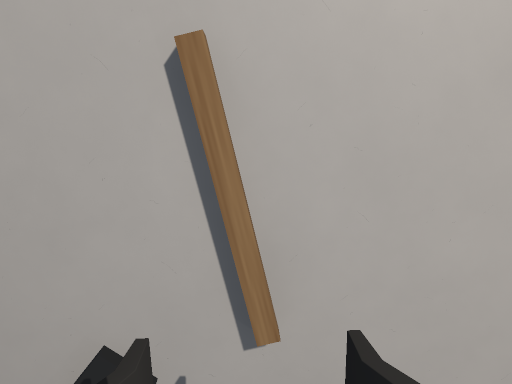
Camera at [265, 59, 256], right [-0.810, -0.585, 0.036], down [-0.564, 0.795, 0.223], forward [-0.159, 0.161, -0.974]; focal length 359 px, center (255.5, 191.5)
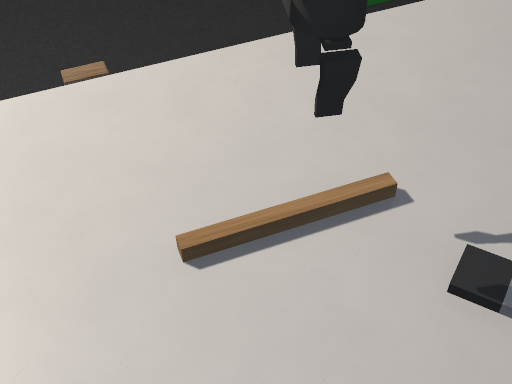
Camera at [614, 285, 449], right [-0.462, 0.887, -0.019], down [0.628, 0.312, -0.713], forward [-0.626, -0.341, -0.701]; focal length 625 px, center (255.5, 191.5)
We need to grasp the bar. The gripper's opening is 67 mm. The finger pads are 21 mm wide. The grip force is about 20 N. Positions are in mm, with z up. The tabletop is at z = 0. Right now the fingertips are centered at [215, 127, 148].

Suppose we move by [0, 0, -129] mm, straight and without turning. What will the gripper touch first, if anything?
Nothing

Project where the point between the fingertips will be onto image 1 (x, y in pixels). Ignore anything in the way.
[246, 234]

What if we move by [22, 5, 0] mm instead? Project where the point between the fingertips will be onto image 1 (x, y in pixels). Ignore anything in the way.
[187, 340]
